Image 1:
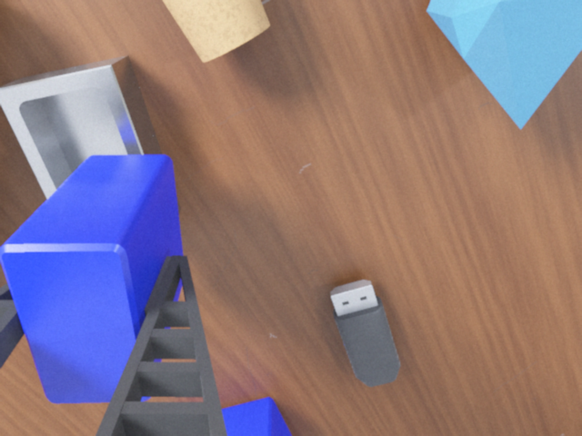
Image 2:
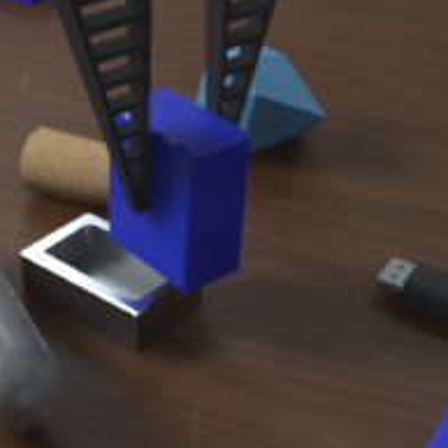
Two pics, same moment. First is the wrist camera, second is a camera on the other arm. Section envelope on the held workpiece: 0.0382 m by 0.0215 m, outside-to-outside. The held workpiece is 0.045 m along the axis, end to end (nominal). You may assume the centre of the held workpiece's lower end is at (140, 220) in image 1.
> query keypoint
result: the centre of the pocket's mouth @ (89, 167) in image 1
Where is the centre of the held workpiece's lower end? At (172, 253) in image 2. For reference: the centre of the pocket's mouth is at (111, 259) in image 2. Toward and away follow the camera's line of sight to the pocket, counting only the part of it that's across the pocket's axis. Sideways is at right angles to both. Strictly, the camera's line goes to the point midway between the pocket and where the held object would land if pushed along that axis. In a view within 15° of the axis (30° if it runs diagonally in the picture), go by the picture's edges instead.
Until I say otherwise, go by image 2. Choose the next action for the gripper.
Turn the held workpiece 11.6° counterclockwise, as seen from its back end. Shift the held workpiece 18 mm left and 3 mm away from the camera. Then slide it straight in.
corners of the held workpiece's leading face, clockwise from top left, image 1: (90, 157), (169, 156), (182, 275), (114, 276)
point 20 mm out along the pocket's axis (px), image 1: (57, 199)
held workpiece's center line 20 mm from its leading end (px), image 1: (119, 260)
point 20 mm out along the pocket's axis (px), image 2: (110, 204)
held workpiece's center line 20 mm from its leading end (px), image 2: (175, 196)
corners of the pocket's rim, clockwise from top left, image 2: (39, 251), (88, 221), (184, 268), (136, 302)
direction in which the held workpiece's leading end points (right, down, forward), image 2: [0.02, 0.79, 0.61]
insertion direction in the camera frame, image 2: [0.04, 0.78, 0.62]
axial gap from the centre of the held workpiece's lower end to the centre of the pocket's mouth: 4 mm
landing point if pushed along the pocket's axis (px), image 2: (172, 265)
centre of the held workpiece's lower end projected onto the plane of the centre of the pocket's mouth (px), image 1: (144, 212)

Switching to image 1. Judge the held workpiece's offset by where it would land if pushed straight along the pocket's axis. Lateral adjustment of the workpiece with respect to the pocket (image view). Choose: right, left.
Left
